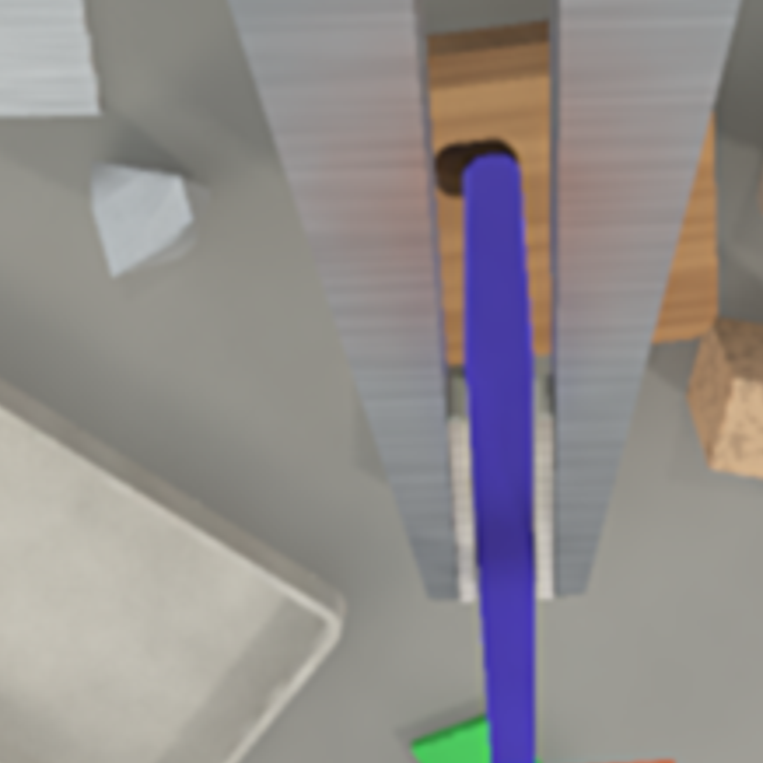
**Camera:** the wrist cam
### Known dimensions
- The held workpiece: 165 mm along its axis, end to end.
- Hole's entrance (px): [475, 168]
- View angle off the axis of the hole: 12°
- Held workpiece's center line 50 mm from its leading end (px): [498, 332]

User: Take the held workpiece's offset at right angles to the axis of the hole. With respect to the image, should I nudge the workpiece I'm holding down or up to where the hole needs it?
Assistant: down

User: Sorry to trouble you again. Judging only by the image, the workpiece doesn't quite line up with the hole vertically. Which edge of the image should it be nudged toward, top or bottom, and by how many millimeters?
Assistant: Bottom, 4 mm

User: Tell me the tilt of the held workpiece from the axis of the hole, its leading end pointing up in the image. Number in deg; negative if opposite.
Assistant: 14

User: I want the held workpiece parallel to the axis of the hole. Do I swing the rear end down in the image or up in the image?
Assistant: Up
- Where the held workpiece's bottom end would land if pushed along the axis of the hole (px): [493, 147]

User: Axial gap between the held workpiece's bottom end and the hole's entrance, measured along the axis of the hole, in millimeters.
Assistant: Hard to tell from nearly end-on: roughly 3 to 27 mm. A look from the side would help.
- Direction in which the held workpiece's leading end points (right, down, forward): [-0.03, -0.73, 0.69]

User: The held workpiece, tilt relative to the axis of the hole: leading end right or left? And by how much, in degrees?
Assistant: Left, 1°
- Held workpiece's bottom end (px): [492, 161]
